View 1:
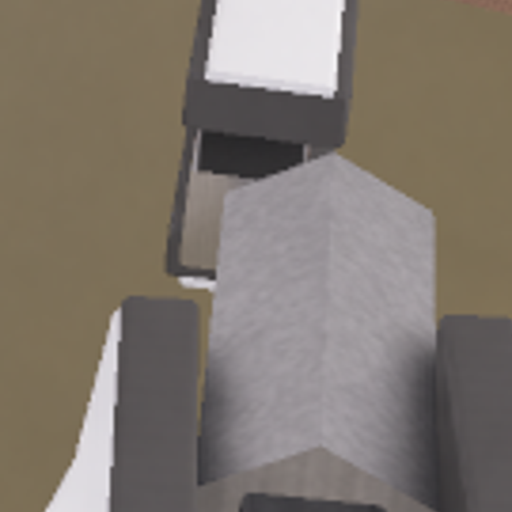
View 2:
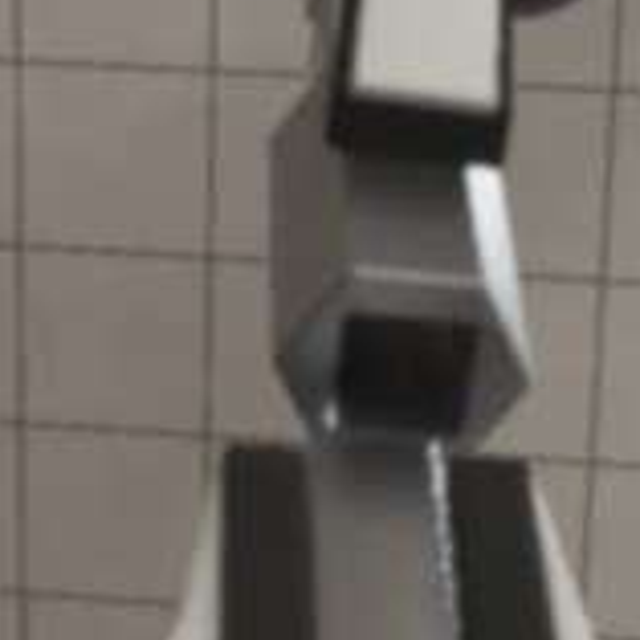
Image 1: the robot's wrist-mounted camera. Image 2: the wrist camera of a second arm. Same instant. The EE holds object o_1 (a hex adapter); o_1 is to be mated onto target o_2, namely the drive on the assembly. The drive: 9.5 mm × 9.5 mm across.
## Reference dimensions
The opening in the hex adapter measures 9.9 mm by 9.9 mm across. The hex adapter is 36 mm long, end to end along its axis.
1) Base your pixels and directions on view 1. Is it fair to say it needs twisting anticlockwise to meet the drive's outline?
No

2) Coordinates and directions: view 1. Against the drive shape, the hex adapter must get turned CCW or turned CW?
CW

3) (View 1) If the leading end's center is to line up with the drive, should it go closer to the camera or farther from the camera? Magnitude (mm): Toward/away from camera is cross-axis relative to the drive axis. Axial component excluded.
2.2 mm farther

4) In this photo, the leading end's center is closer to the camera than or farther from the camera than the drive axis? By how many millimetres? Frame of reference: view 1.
2.2 mm closer

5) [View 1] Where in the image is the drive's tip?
(241, 226)

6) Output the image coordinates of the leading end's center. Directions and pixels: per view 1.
(323, 249)

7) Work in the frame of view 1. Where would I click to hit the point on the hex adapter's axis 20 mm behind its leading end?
(316, 404)

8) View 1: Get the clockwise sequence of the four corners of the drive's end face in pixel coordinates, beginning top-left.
(190, 170), (305, 186), (291, 281), (178, 265)

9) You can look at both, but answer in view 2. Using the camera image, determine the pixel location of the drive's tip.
(364, 495)

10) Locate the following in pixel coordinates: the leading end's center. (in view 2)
(403, 376)

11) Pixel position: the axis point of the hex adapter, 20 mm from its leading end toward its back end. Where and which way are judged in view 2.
(390, 242)

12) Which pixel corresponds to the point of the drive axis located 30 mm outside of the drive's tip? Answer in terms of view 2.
(351, 292)

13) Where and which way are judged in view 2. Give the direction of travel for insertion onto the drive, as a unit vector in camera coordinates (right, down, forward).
[-0.04, 0.44, -0.90]

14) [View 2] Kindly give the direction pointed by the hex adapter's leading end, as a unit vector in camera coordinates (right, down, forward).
[-0.04, 0.46, -0.89]

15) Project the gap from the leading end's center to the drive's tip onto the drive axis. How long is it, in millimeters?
5.3 mm

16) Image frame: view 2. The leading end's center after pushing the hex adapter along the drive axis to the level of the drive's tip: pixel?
(407, 414)

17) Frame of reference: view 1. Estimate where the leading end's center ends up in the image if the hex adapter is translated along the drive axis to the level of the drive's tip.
(326, 213)

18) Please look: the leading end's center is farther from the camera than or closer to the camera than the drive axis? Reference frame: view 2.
Closer
